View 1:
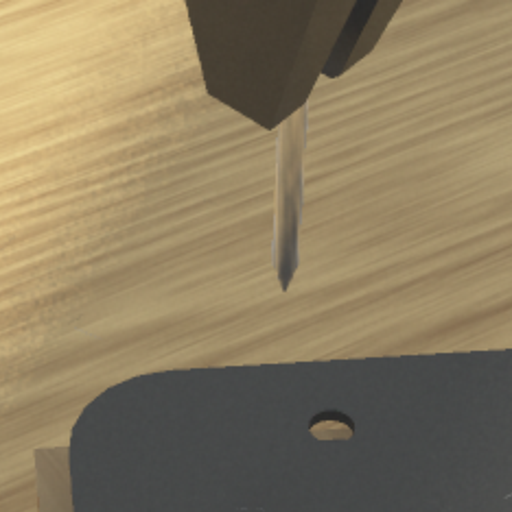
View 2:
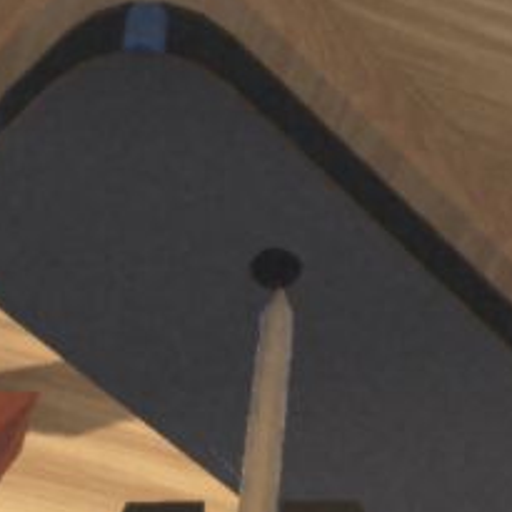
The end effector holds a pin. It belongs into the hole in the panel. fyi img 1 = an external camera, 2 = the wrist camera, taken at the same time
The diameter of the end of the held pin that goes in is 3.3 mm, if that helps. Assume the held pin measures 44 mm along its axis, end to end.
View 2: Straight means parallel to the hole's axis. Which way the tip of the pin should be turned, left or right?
It should be turned to the left.
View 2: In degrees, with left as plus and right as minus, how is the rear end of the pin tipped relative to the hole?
+5°
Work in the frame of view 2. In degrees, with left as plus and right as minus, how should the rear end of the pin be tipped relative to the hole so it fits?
-5°
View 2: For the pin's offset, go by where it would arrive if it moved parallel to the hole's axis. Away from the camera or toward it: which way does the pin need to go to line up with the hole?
away
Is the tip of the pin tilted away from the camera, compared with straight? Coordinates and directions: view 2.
No
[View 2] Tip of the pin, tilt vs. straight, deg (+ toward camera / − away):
3°
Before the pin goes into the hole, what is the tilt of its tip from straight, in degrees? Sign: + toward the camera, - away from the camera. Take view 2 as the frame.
+3°
